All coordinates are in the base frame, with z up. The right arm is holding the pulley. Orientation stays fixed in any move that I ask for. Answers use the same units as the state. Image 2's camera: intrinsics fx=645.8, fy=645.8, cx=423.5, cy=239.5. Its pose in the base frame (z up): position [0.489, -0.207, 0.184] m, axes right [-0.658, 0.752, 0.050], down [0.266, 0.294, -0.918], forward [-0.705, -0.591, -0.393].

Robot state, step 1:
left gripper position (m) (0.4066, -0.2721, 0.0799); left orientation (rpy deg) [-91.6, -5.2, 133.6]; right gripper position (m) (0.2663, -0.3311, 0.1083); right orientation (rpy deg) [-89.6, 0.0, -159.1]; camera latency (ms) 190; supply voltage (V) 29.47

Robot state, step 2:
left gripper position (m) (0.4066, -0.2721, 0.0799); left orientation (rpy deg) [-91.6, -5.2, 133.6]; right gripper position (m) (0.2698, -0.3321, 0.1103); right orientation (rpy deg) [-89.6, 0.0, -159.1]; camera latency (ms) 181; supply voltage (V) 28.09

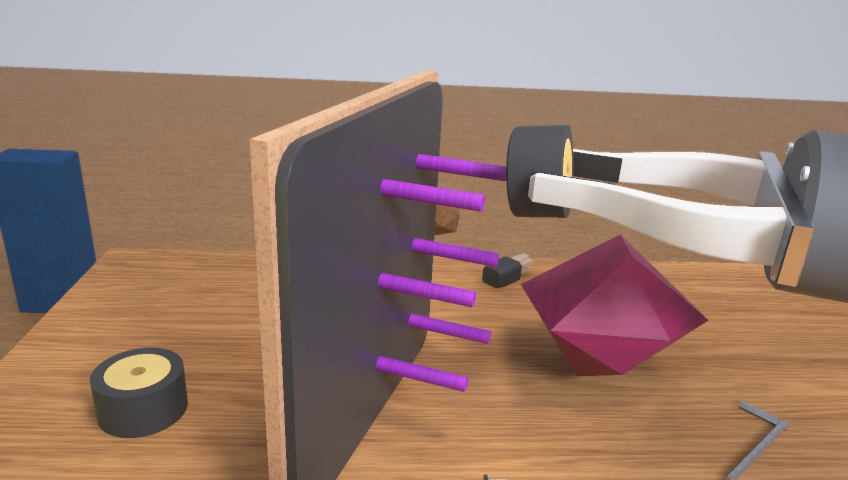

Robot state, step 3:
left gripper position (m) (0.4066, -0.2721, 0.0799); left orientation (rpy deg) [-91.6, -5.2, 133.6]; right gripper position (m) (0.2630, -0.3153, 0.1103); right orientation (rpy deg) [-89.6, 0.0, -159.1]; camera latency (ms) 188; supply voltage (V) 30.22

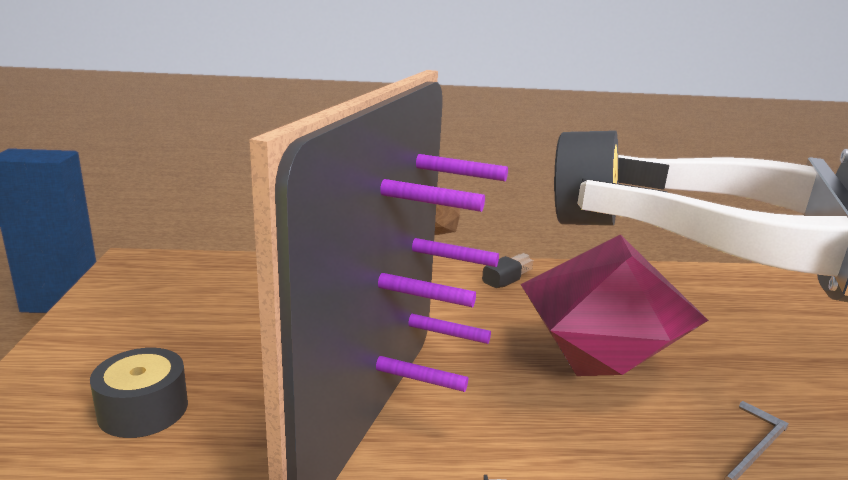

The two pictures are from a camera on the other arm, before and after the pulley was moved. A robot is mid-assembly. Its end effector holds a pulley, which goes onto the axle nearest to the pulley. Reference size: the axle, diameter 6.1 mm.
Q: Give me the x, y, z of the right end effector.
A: (0.2630, -0.3153, 0.1103)
